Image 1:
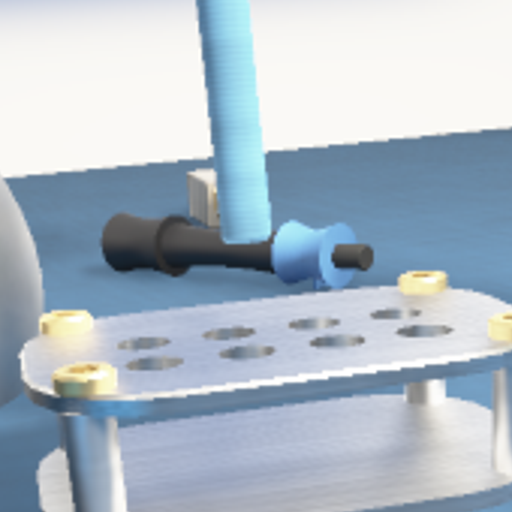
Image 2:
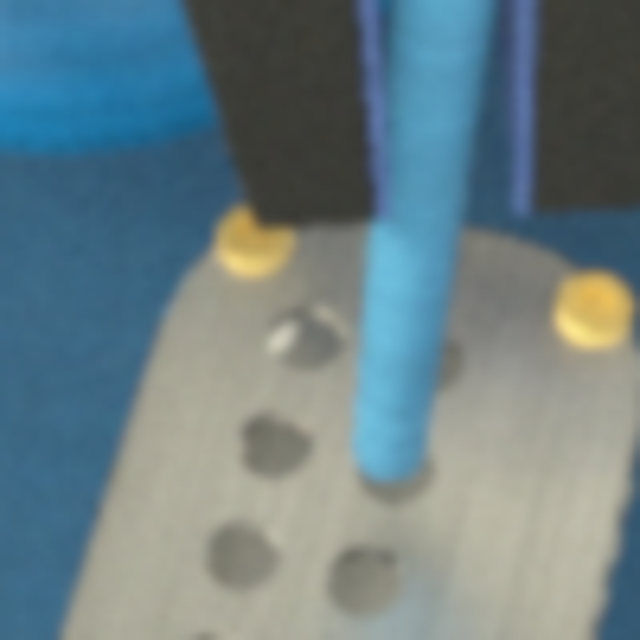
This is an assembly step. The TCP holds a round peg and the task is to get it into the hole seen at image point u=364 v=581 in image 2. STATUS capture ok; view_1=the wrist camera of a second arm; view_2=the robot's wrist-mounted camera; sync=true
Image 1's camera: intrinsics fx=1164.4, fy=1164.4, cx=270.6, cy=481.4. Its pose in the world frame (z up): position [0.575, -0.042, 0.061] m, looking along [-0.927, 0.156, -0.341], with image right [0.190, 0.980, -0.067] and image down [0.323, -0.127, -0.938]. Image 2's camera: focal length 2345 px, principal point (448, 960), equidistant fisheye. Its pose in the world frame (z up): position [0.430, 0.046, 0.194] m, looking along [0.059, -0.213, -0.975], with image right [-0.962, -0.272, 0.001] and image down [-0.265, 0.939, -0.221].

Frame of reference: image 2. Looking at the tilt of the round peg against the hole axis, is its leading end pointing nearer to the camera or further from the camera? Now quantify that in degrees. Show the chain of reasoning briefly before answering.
If it were straight, the round peg would be seen about 25° from end-on
It's seen about 25° from end-on
Its upper end leans 25 - 25 = 0°
Answer: 0°

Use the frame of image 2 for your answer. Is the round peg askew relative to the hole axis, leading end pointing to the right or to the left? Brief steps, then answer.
Leading end at (389, 450)
50 mm back along its center line: (438, 44)
If it were straight, that would be at (368, 43)
The difference has a component of 69.0 px to the right
At about 19.5 px/mm, that's 69.0 / 19.5 = 3.5 mm
Its upper end leans asin(3.5 / 50) = 4° that way, so its leading end points to the left
Answer: Left

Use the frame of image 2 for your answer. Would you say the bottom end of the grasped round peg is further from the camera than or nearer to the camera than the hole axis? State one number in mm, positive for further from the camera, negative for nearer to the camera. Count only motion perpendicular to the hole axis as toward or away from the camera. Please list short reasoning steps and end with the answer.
Image 2: leading end at (389, 450), hole at (364, 581)
Image 1: leading end at (247, 241), hole at (313, 323)
Let g be the gap along the axis, d the offset away from image 2's camera, and s the offset to the right in image 2
s ≈ 2.4 mm
In image 2 it looks 9.1 mm out along the axis: 0.38 g + 0.93 d - 0.02 s = 9.1
In image 1 it looks 8.9 mm out along the axis: 0.98 g - 0.11 d + 0.18 s = 8.9
Solving: g = 9.3 mm, d = 6.0 mm
Answer: 6.0
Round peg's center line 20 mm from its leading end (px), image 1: (226, 40)
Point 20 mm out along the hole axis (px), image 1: (302, 132)
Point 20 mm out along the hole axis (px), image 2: (354, 467)
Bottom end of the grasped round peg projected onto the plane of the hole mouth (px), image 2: (392, 504)
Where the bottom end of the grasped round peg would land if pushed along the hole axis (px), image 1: (253, 329)
